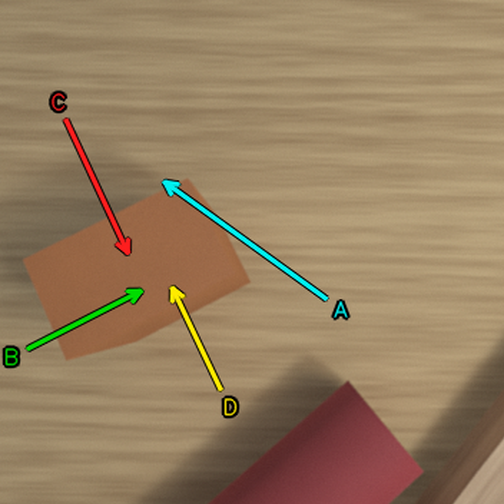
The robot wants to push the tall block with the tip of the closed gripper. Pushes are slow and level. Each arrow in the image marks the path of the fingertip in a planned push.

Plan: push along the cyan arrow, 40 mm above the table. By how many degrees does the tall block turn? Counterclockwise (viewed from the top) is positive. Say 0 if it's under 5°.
61
